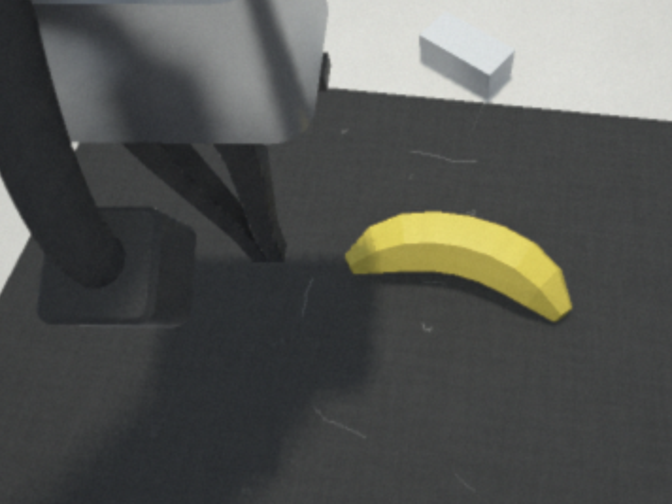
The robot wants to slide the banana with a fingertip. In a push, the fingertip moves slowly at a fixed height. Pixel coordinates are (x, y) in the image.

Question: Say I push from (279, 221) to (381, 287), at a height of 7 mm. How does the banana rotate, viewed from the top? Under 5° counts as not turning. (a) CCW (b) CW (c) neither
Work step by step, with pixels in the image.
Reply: In the image, it goes mostly right.
The center of mass is at (461, 253). Projected to the push's height, it's at (461, 259).
The push's line passes below the center of mass.
Pushing right, below the center of mass, turns it counterclockwise.
Answer: a
